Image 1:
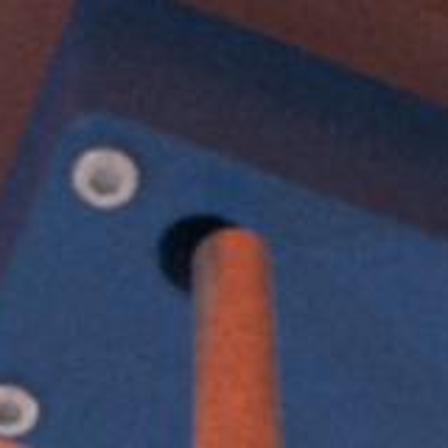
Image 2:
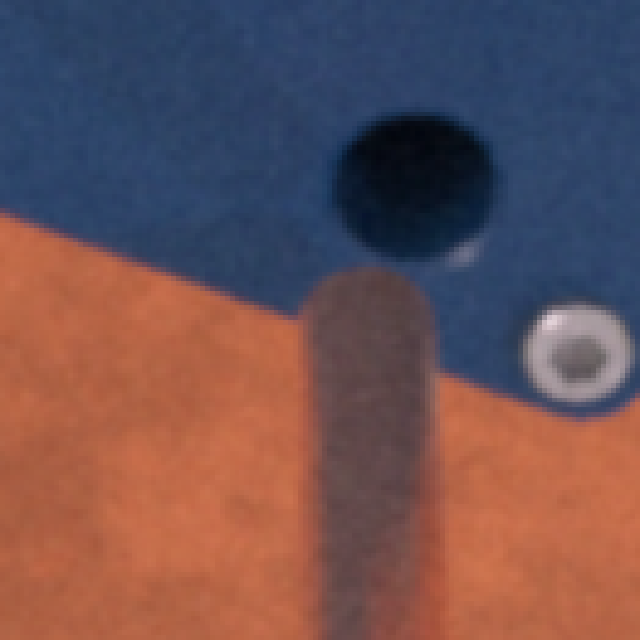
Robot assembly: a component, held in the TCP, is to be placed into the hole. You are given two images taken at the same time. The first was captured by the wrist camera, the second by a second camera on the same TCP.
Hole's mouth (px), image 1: (203, 258)
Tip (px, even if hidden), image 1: (232, 259)
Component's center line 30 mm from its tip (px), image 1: (237, 431)
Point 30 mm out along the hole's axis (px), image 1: (204, 423)
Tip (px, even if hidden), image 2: (366, 318)
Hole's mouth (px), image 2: (415, 194)
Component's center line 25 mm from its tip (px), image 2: (373, 561)
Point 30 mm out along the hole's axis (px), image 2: (429, 471)
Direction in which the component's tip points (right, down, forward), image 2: [0.00, -0.63, 0.78]
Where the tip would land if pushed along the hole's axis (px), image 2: (364, 256)
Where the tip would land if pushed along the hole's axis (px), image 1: (231, 223)

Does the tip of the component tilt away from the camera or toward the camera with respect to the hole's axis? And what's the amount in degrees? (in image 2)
0 deg

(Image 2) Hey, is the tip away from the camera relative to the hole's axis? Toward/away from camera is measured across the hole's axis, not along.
Yes

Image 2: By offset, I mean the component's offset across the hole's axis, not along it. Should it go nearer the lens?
Yes
